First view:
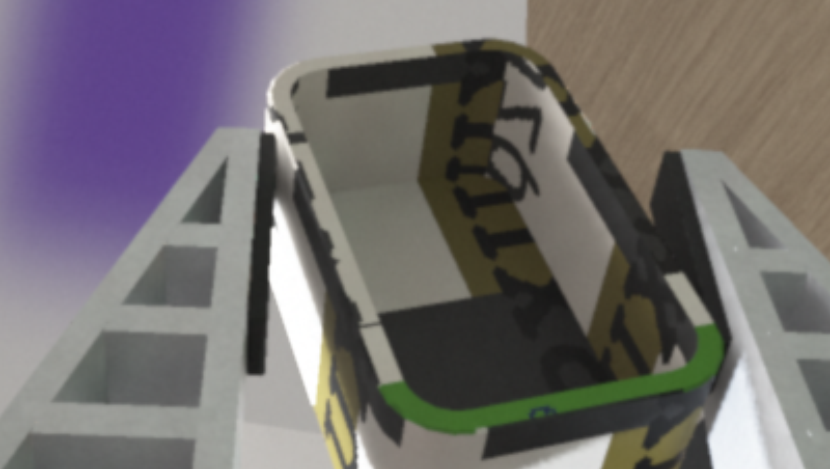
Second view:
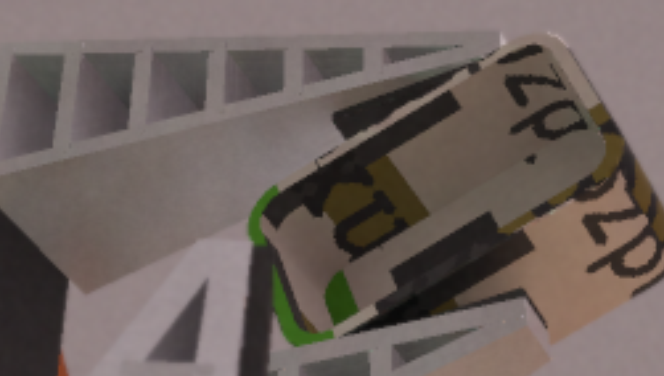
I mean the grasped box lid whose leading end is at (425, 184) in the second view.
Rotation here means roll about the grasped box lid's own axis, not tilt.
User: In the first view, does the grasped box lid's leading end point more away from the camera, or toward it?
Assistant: toward
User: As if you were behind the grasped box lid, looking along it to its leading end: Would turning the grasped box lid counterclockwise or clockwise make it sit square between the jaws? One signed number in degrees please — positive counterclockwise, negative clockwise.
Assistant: 16
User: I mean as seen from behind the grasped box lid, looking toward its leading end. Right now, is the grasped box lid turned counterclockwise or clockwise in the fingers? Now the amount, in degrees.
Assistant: 16° clockwise
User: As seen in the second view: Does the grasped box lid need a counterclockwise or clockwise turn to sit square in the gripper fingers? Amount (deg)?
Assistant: 16° clockwise
